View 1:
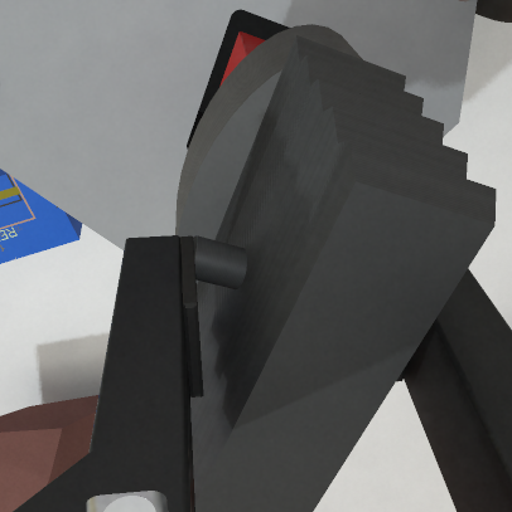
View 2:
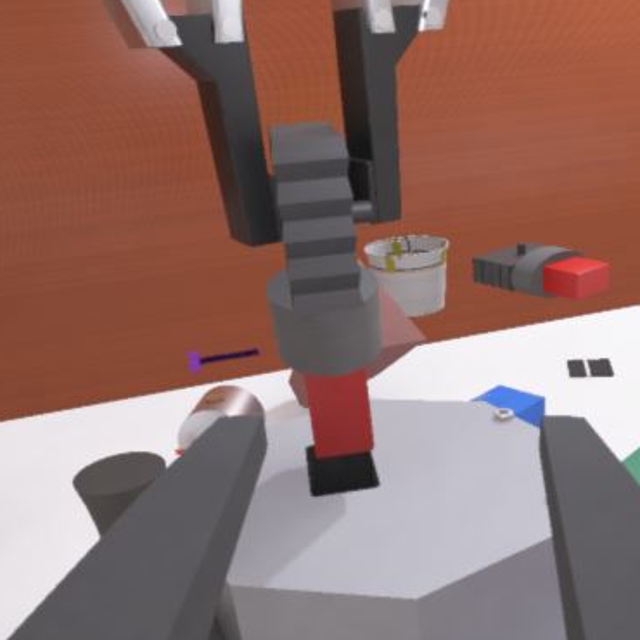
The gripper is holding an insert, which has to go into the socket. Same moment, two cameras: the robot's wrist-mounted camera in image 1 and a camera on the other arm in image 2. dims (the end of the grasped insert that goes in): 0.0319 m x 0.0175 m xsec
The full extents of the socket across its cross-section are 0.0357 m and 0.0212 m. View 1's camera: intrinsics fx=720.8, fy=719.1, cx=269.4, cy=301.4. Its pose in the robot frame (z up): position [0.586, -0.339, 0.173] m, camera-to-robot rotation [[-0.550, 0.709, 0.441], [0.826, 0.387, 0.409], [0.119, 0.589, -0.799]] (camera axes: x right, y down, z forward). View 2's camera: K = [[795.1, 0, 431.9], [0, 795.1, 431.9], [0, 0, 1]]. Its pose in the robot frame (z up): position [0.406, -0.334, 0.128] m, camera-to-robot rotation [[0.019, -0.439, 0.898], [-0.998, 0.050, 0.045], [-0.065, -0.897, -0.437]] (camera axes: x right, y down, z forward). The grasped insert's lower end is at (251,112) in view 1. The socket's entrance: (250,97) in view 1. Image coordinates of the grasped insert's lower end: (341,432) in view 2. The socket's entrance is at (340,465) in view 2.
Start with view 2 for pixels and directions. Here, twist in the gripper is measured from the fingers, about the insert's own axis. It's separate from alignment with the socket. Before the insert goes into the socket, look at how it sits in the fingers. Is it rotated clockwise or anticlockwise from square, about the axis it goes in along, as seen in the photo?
It's rotated clockwise from square.

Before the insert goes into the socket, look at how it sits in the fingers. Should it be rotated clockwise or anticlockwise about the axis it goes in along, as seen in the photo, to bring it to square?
It should be rotated anticlockwise.

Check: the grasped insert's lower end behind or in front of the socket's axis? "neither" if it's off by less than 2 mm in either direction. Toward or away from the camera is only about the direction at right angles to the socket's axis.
neither

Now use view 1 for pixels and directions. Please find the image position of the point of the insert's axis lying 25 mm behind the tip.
(263,161)

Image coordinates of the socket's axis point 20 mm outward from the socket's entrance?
(260,131)

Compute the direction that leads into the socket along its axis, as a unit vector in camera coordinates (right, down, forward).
[-0.12, -0.59, 0.80]

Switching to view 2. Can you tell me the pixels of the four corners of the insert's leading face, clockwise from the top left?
(311,416), (361,410), (373,450), (317,458)

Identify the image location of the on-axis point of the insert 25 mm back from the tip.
(331,357)

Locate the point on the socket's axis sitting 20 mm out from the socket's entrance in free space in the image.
(333,408)

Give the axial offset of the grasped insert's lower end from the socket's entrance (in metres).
0.0117

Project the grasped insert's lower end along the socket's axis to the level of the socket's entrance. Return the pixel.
(345,465)

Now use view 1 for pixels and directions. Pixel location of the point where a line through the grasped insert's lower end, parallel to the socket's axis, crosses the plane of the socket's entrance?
(246,93)

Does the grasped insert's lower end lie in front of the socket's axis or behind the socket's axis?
in front

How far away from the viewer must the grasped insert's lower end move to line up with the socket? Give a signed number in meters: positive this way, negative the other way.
0.0012

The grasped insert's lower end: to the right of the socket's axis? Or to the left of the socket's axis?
left

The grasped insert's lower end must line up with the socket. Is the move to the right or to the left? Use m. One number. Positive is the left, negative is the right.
-0.0008
